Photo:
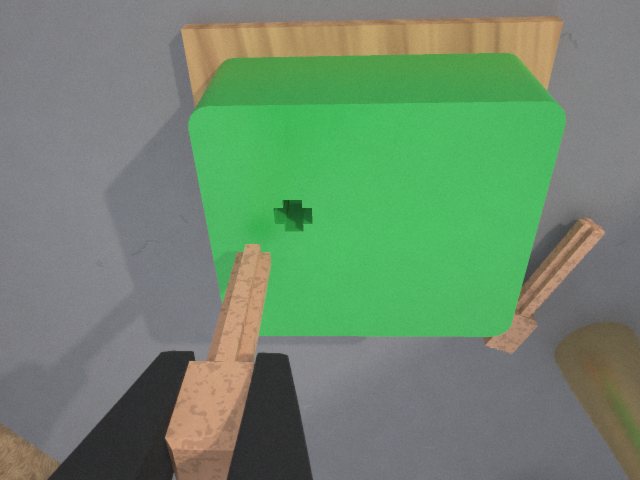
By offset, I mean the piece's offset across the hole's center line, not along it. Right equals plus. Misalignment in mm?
-6.5 mm
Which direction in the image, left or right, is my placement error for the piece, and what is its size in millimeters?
Left, 6.5 mm
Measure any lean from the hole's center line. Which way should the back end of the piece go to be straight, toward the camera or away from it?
Away from the camera, by 4°.
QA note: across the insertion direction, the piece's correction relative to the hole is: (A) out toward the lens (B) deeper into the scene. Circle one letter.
A
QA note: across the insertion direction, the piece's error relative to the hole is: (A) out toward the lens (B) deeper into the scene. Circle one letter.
B
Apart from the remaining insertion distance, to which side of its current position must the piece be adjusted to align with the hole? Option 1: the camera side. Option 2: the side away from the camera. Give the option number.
1
